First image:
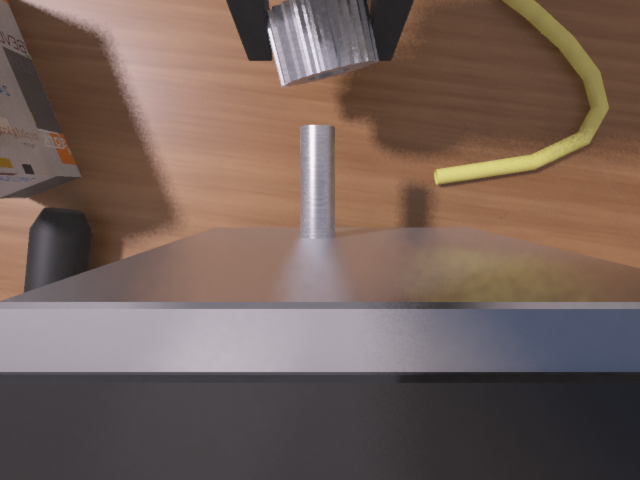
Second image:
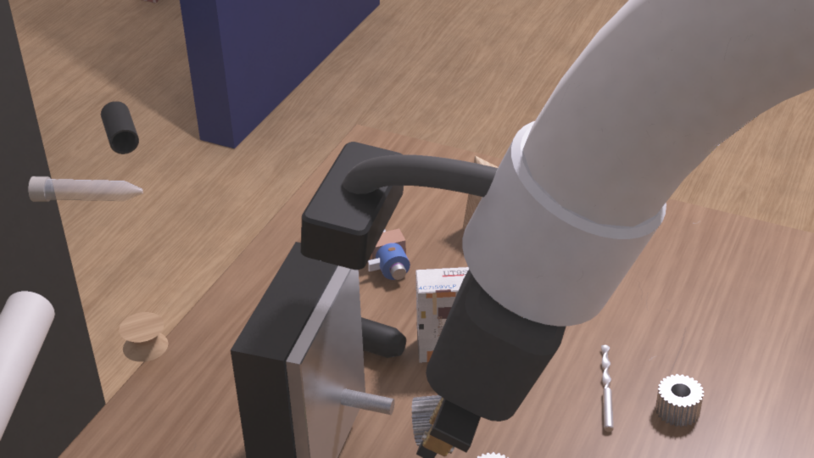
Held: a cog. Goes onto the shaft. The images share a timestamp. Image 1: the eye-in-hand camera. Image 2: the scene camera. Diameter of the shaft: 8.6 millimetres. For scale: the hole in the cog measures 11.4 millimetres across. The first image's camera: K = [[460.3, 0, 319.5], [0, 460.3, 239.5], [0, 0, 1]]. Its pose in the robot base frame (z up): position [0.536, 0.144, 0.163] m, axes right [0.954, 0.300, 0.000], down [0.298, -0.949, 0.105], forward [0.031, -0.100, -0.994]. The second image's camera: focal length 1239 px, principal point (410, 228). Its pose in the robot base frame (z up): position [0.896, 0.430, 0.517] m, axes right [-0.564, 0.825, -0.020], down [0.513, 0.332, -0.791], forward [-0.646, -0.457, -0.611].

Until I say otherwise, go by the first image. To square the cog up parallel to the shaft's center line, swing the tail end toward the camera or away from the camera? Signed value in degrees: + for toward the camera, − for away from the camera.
-9

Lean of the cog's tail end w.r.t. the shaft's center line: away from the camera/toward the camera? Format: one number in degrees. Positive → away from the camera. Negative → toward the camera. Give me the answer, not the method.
-9

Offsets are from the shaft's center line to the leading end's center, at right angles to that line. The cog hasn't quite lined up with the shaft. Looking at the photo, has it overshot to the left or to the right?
It has overshot to the right.

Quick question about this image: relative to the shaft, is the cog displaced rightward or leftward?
It's displaced rightward.

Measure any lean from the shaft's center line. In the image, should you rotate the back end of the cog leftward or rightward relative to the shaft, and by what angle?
Rightward, 14°

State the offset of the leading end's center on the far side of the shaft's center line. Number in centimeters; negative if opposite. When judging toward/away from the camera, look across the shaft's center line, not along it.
0.4
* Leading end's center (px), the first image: (329, 73)
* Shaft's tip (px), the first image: (317, 127)
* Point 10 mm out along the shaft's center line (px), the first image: (317, 85)
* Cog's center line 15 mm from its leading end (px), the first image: (315, 10)
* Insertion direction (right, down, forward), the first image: [0.00, 0.99, 0.10]
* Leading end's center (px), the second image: (415, 421)
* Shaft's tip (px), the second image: (392, 406)
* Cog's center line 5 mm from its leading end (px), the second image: (425, 420)
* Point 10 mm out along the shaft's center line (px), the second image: (410, 410)
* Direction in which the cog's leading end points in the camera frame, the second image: [-0.98, 0.10, 0.15]
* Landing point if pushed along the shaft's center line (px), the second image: (390, 416)
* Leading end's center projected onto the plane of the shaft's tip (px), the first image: (329, 129)

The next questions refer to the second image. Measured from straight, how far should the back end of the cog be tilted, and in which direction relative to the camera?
3°, toward the camera

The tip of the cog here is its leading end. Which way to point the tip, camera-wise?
Away from the camera.
